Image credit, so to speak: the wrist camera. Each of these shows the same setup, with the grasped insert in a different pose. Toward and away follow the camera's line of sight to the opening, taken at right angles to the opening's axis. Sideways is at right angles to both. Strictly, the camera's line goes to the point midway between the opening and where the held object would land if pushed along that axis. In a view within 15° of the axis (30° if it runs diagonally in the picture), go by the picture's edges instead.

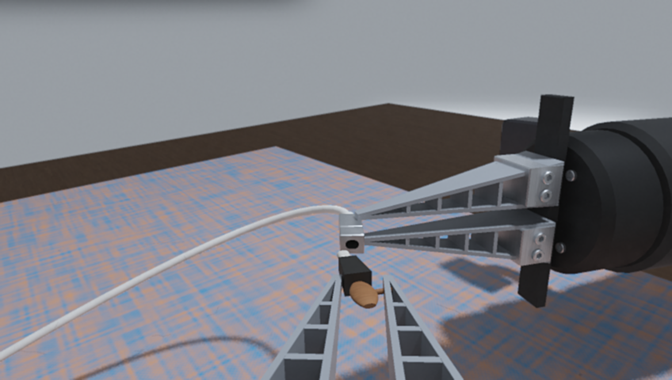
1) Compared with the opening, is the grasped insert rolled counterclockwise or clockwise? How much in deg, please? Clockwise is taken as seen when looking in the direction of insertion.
0 degrees

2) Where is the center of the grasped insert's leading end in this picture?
(342, 254)

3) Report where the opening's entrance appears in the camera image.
(352, 244)

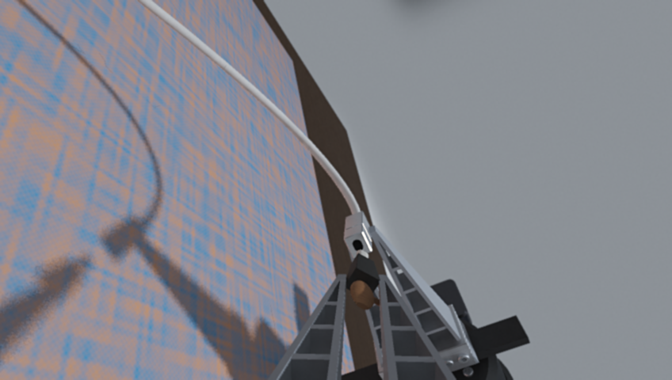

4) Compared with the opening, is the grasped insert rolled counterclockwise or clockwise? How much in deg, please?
counterclockwise, 36 degrees

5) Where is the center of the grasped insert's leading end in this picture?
(362, 254)

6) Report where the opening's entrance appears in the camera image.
(357, 245)

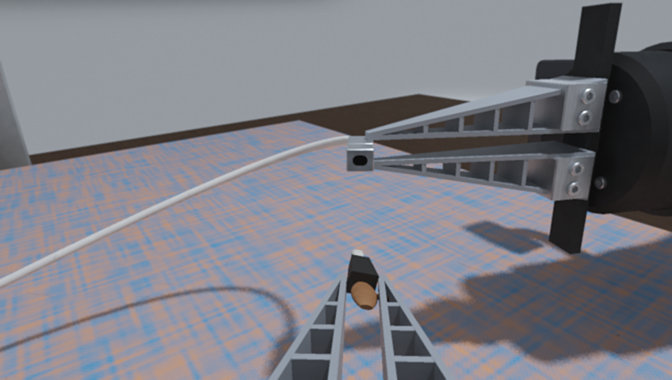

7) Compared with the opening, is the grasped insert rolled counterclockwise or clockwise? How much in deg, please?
clockwise, 13 degrees

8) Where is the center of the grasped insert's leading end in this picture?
(357, 253)

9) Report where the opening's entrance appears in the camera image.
(360, 160)

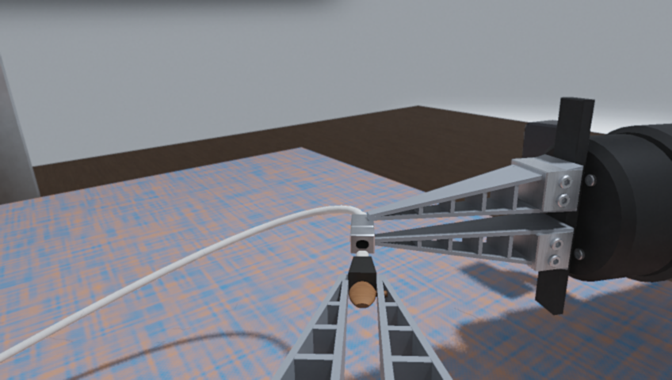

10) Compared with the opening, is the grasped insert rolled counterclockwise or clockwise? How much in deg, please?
0 degrees

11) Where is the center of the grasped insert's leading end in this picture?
(362, 254)

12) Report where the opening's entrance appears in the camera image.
(362, 244)

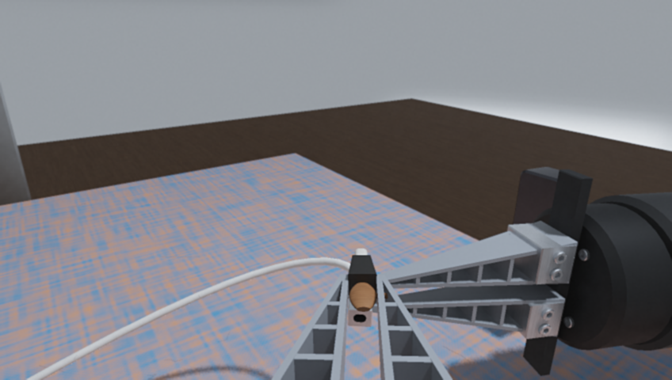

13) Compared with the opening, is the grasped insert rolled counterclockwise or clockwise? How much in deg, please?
counterclockwise, 3 degrees

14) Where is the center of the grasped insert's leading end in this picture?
(360, 252)

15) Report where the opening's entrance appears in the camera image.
(359, 318)

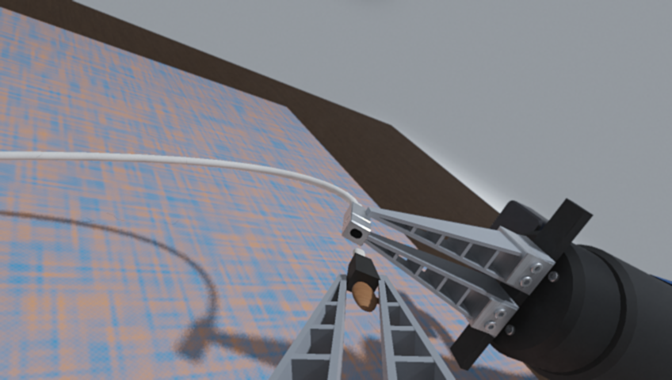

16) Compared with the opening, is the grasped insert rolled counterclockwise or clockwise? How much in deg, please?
counterclockwise, 4 degrees

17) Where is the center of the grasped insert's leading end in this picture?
(358, 252)

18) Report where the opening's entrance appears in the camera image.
(356, 233)

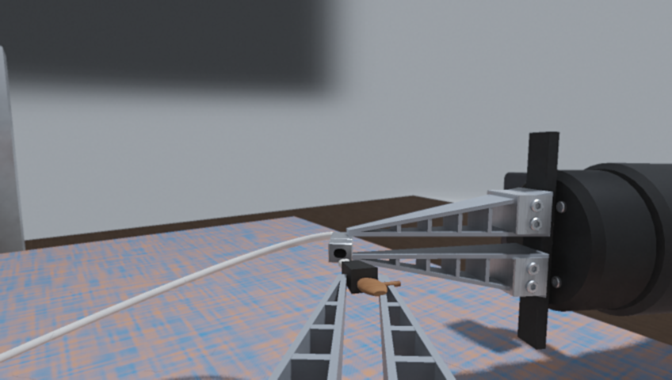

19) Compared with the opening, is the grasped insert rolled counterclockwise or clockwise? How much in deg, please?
counterclockwise, 1 degree

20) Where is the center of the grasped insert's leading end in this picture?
(344, 263)

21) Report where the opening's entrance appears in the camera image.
(340, 253)

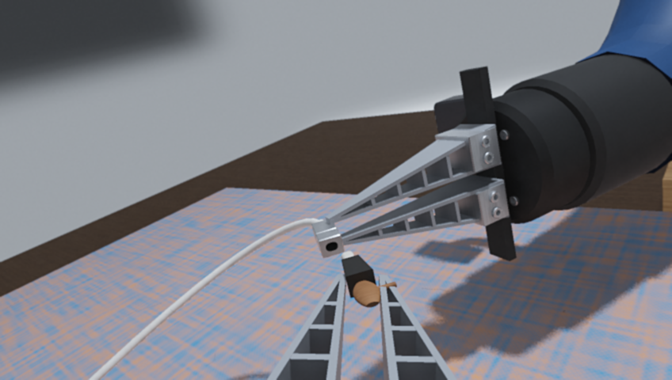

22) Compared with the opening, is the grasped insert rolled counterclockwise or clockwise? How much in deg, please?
clockwise, 1 degree

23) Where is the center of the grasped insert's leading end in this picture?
(347, 255)

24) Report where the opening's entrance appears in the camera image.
(331, 246)
